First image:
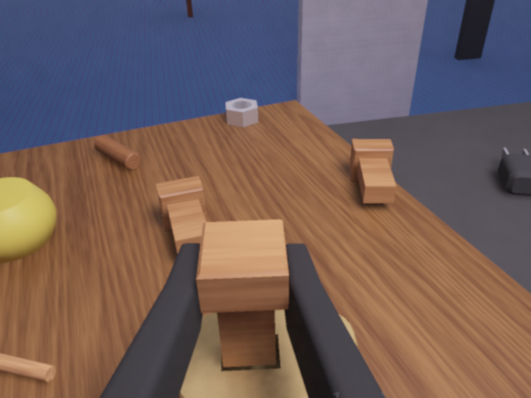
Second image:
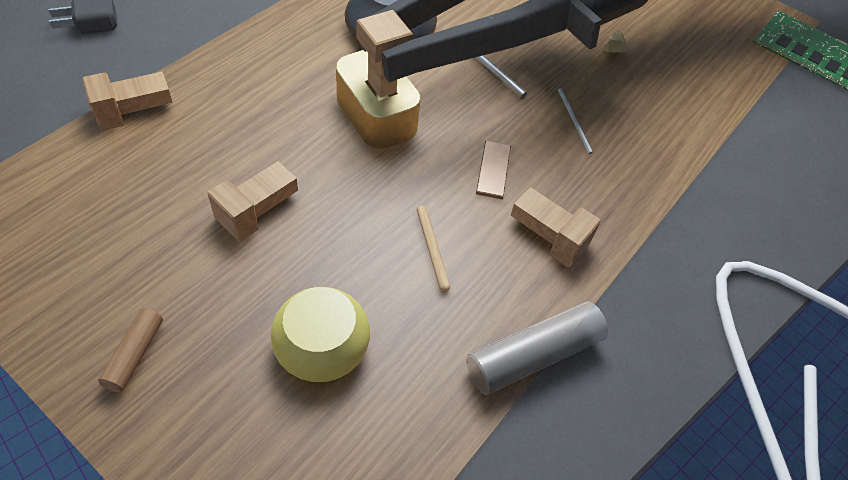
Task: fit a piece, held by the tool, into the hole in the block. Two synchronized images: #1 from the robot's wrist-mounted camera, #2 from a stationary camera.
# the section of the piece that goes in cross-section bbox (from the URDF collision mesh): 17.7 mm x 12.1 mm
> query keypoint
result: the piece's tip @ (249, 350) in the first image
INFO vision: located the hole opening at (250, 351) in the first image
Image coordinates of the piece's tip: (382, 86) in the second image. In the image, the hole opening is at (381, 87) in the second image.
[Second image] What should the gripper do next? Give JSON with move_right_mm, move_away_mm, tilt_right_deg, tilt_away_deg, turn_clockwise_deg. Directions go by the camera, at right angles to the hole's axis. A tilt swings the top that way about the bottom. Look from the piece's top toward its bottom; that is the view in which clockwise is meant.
{"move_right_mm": -0.6, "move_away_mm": 0.1, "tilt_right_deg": 0, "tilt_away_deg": 0, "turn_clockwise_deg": 0}

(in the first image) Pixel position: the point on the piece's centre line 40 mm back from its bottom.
(243, 265)

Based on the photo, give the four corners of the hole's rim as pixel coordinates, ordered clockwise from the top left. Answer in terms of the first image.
(222, 336), (278, 333), (280, 368), (220, 371)

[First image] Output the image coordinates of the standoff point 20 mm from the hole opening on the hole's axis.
(248, 312)

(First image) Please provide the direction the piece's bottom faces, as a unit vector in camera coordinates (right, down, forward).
[0.02, 0.82, 0.57]

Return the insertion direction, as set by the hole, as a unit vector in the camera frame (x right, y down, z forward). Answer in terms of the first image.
[0.02, 0.83, 0.56]

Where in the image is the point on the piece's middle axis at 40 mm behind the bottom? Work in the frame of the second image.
(384, 36)

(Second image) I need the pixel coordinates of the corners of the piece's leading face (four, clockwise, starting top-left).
(367, 80), (383, 75), (396, 92), (380, 97)

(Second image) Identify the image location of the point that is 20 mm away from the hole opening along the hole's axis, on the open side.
(382, 63)

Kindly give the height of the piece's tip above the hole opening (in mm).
1 mm

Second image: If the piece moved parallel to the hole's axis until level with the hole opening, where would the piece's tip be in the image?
(382, 87)

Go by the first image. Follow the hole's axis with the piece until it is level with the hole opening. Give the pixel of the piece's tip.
(249, 353)
